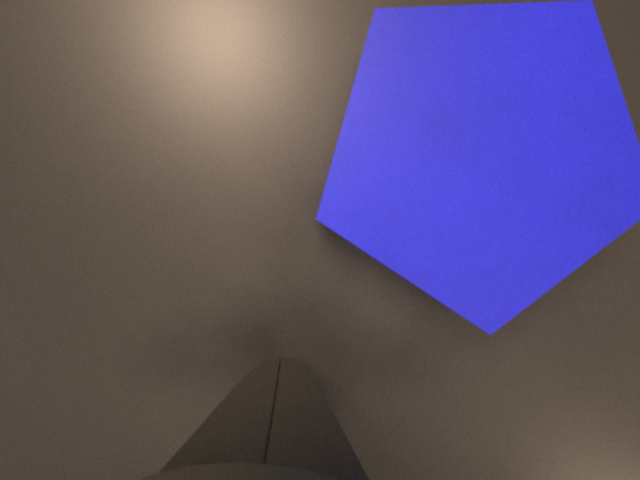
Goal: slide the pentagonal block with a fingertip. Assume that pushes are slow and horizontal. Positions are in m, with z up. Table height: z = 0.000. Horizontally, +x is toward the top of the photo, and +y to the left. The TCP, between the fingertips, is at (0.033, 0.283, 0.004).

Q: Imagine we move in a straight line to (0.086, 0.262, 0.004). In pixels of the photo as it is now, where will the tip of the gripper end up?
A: (350, 189)

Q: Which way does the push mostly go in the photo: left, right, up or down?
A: up

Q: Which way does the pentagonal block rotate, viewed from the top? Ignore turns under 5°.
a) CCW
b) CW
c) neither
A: b
